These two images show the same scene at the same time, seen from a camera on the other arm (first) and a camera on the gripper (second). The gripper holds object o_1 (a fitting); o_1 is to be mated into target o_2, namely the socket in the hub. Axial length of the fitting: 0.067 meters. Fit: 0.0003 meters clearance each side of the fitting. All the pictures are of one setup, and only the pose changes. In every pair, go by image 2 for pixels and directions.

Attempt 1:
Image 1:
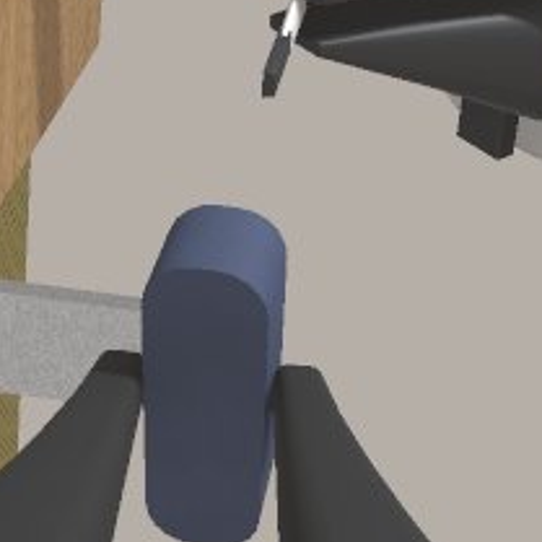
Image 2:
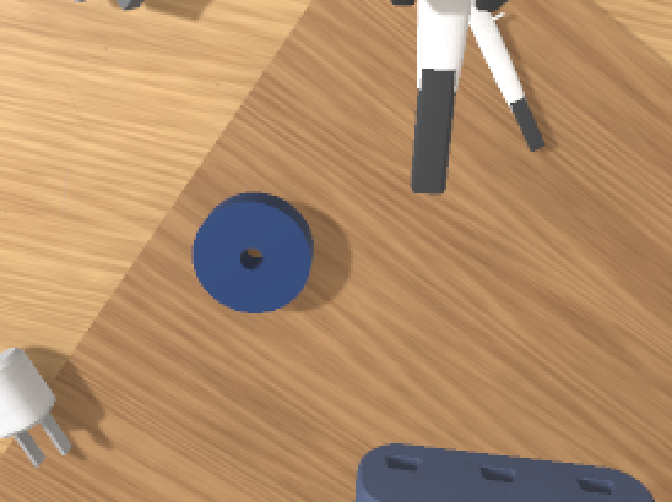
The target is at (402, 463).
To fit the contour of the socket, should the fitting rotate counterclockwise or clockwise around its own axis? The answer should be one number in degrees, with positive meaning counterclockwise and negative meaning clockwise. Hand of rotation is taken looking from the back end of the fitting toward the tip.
0

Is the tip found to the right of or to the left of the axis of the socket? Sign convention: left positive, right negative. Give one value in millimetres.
0.0

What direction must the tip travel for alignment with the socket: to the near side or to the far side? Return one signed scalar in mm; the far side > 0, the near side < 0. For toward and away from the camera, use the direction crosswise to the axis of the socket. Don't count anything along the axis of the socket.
0.0
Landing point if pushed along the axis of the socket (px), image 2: (402, 463)

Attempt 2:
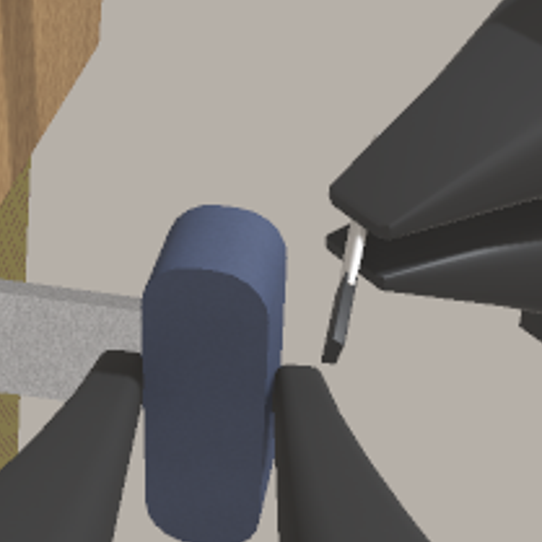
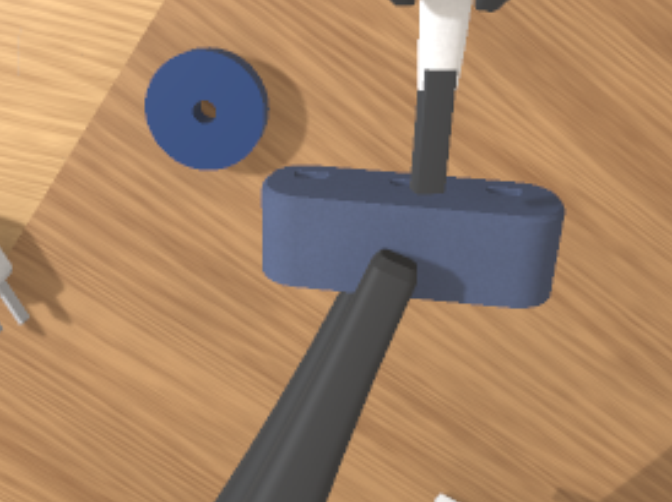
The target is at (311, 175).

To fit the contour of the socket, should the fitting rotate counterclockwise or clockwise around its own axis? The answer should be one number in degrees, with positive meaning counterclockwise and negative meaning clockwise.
-16

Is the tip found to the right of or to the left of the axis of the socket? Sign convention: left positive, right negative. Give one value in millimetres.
-19.0

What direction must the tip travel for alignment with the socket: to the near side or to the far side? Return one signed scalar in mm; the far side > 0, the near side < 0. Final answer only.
20.3
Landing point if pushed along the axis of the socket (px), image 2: (425, 227)

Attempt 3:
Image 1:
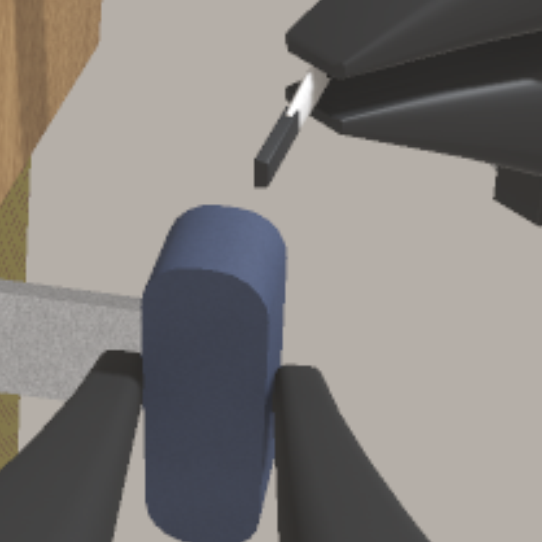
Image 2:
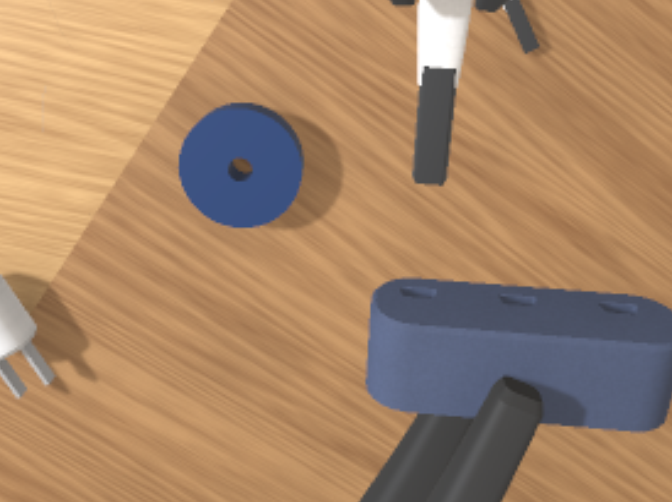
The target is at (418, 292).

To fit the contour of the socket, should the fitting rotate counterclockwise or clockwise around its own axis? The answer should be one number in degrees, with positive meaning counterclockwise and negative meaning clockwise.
2

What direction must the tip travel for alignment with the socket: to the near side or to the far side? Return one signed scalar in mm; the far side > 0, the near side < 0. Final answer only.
3.8
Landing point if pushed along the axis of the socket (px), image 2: (417, 303)

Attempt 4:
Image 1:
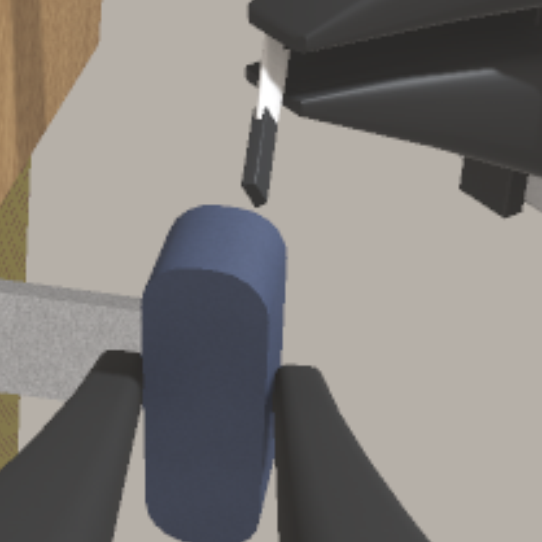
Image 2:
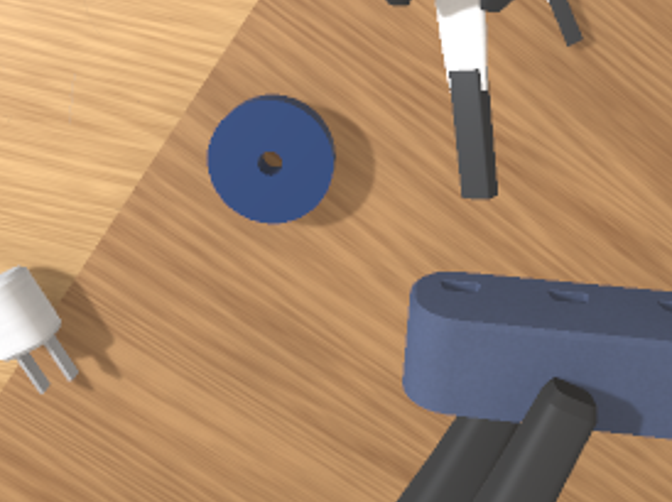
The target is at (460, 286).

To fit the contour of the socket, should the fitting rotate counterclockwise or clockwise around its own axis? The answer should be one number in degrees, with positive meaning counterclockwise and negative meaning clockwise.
26

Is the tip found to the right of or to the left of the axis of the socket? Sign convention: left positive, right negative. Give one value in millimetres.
-1.1

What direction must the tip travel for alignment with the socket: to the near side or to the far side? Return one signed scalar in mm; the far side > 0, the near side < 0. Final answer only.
3.7
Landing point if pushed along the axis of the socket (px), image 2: (466, 298)
